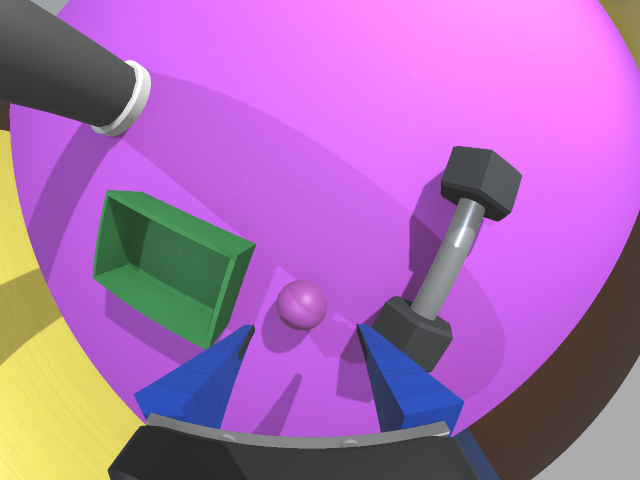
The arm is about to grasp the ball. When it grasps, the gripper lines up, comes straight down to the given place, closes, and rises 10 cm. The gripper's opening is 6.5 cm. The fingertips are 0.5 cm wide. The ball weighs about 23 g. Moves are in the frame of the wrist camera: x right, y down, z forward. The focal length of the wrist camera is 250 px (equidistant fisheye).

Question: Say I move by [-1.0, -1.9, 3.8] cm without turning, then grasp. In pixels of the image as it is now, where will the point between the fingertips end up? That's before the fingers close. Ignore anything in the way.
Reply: [294, 288]

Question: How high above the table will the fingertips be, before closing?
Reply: 3.1 cm

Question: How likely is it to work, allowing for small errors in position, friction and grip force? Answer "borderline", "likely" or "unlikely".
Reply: unlikely
